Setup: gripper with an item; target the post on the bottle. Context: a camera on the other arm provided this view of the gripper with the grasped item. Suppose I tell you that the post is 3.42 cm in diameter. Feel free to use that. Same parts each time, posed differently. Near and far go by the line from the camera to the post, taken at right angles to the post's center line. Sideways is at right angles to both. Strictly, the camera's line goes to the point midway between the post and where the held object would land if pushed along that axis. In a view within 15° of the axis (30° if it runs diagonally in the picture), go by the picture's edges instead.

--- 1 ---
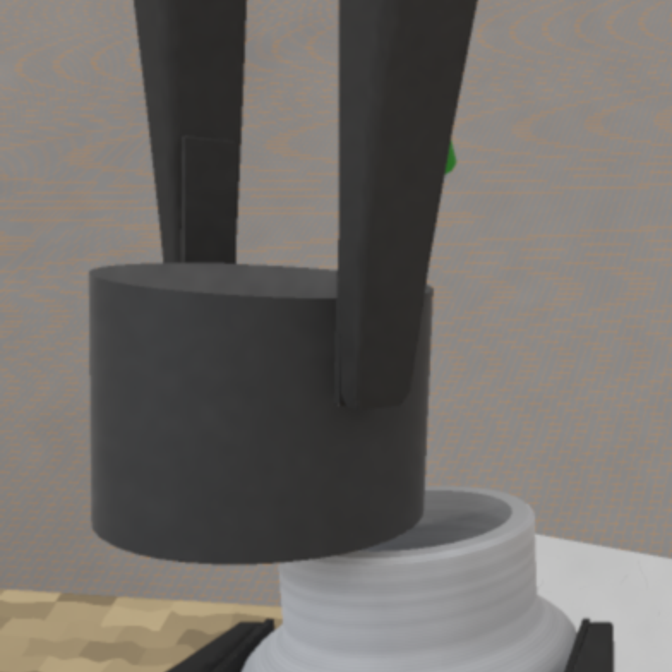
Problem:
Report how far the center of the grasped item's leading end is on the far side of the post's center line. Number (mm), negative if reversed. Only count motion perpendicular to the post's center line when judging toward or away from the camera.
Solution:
-3

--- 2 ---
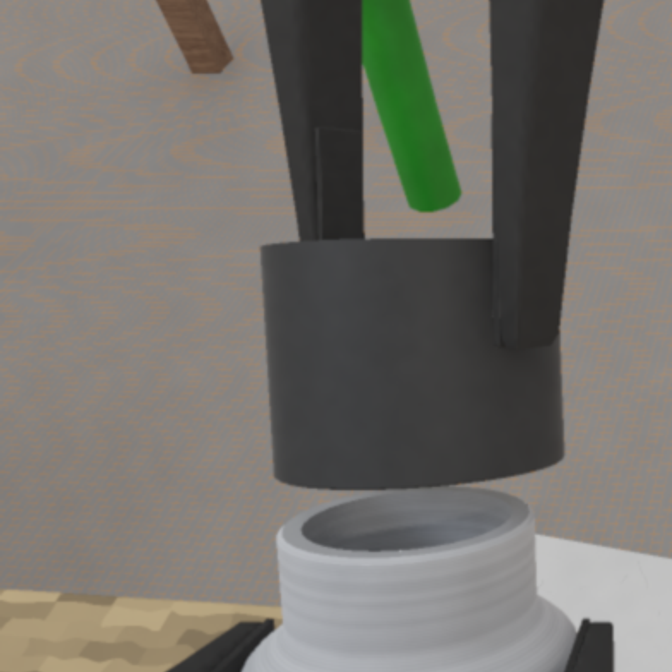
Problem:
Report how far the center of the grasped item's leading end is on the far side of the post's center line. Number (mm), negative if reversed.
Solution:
1
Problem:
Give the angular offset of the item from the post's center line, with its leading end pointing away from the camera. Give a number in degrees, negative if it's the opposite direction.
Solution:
-5

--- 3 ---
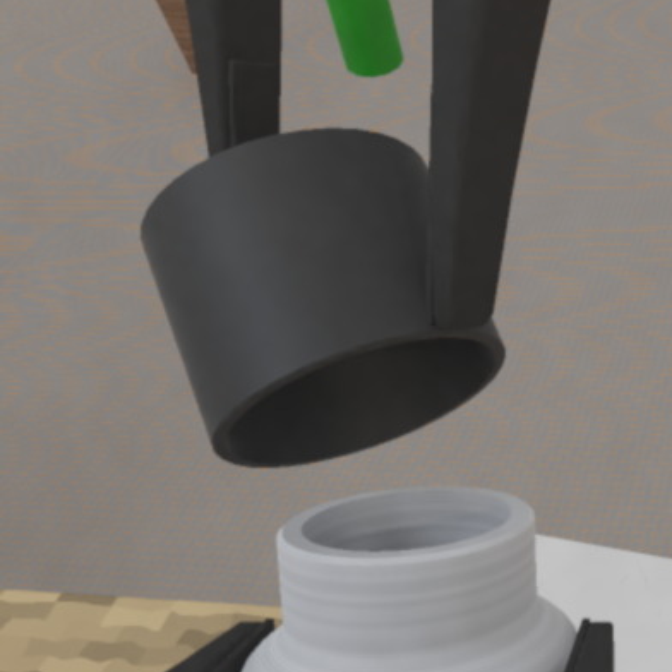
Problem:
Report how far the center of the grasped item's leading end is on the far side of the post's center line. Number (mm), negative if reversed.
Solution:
-2
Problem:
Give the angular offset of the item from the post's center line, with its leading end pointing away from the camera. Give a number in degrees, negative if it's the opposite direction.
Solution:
-31

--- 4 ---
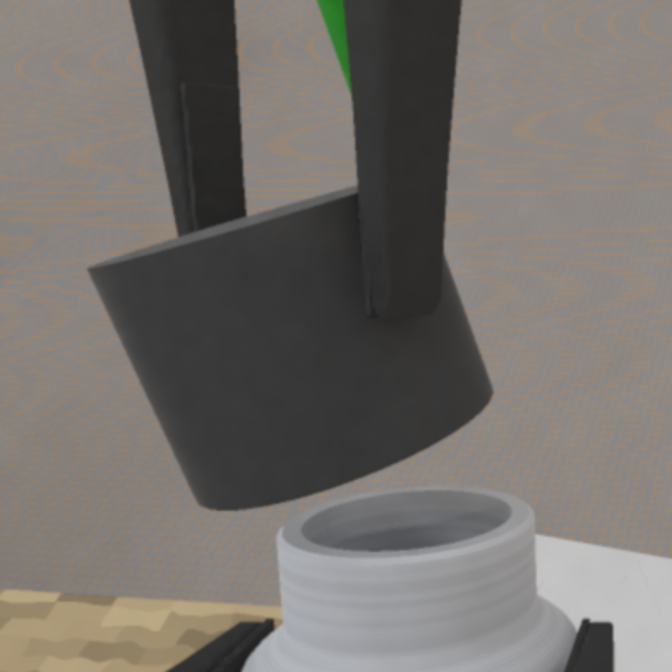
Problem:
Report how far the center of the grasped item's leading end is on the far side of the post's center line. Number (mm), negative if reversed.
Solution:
-4
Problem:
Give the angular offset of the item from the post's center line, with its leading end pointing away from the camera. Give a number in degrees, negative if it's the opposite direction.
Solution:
2

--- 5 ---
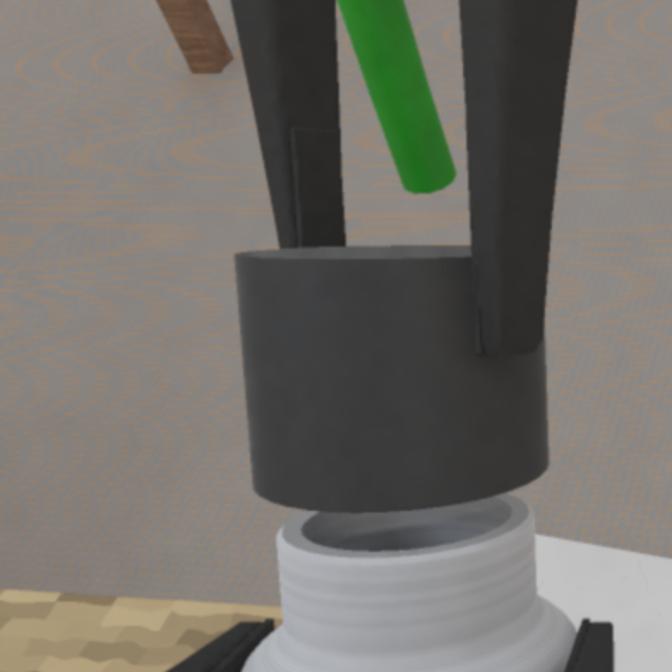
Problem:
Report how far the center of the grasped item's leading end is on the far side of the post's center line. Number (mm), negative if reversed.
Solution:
0
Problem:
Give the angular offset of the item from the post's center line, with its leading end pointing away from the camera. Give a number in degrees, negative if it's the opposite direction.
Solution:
0

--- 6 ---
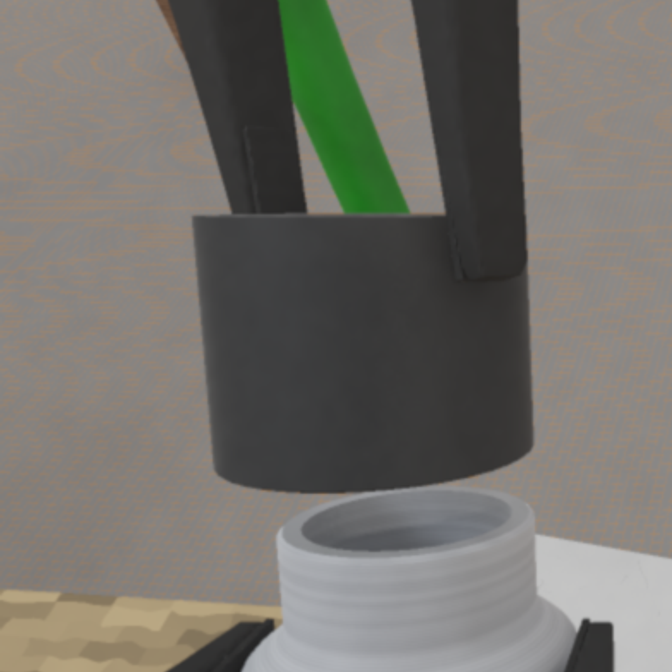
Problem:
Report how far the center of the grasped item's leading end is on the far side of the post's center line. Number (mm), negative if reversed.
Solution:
-8
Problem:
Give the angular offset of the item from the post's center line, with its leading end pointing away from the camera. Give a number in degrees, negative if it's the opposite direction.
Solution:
0

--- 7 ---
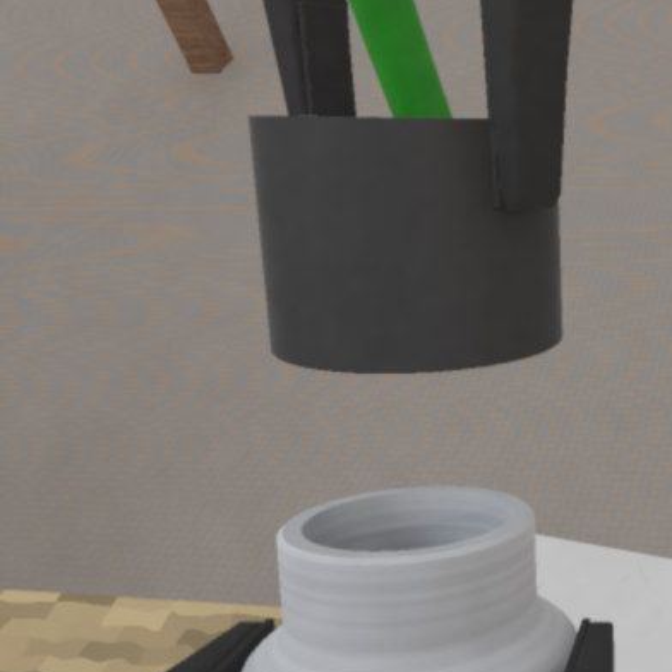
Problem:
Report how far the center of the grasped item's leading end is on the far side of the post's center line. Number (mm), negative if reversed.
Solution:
4
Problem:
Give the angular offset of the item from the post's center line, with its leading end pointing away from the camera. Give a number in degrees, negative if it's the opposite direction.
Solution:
4
